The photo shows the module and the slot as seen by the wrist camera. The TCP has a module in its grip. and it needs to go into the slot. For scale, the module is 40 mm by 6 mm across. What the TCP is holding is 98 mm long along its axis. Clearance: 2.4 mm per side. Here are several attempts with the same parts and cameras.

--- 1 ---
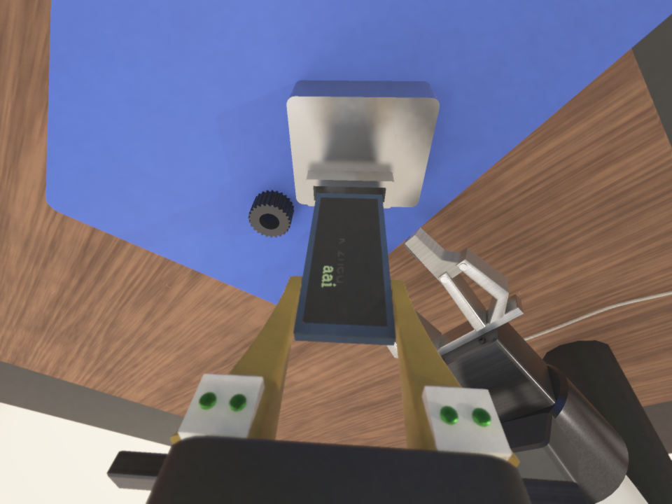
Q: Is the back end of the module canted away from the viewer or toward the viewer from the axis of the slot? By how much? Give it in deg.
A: 0 degrees
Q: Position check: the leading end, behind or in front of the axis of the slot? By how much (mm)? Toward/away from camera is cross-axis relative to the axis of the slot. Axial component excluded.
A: 0.0 mm

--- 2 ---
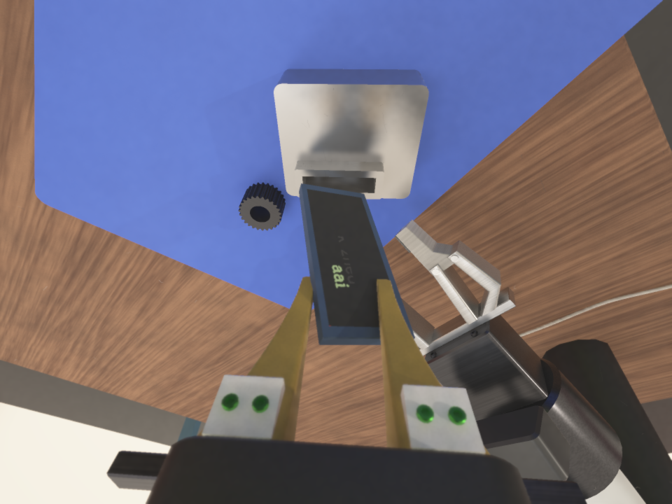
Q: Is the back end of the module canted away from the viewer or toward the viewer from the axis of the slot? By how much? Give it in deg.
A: 3 degrees away
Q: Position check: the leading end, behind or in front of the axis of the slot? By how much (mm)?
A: 1.6 mm behind

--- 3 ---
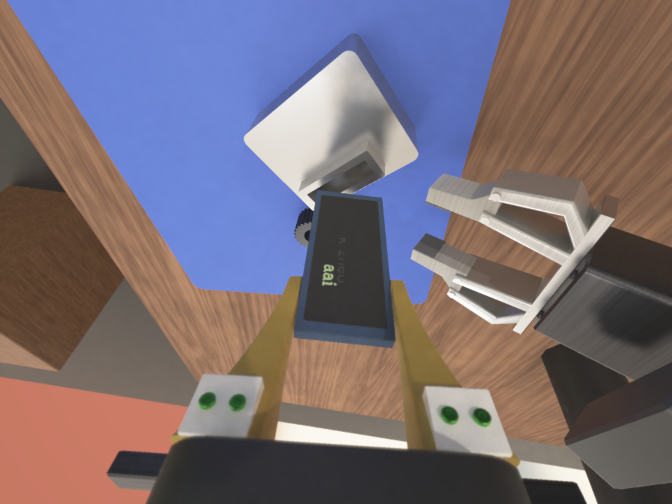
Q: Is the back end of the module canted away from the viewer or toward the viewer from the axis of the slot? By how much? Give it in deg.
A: 5 degrees toward
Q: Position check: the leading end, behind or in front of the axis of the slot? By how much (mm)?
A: 5.4 mm behind

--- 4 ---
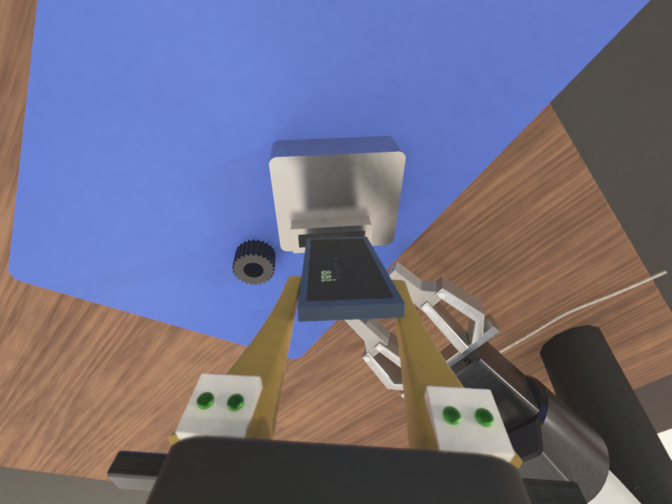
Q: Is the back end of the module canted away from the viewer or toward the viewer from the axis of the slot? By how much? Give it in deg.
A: 21 degrees toward
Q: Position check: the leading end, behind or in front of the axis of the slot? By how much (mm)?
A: 1.0 mm behind

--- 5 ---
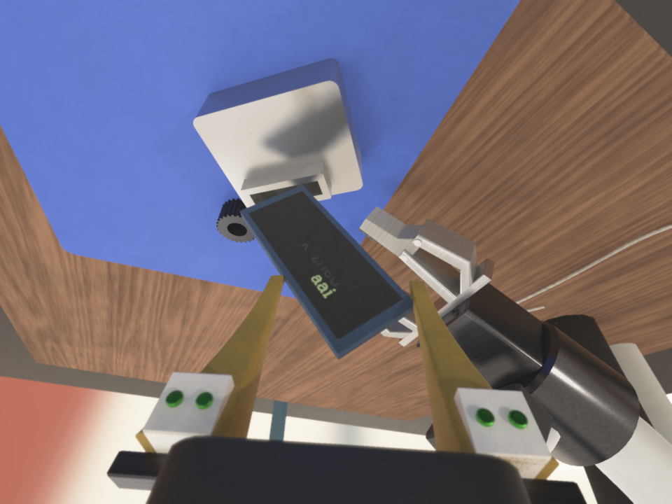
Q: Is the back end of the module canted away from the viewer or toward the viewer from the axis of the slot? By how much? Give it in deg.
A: 12 degrees toward
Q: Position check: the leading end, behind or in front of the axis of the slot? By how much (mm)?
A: 4.4 mm in front

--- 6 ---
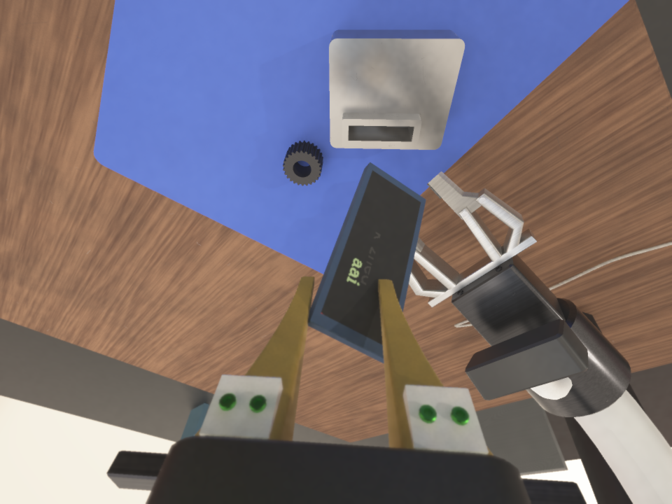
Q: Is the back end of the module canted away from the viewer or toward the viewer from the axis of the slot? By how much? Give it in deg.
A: 7 degrees away
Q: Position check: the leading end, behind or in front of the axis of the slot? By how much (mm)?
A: 5.9 mm behind
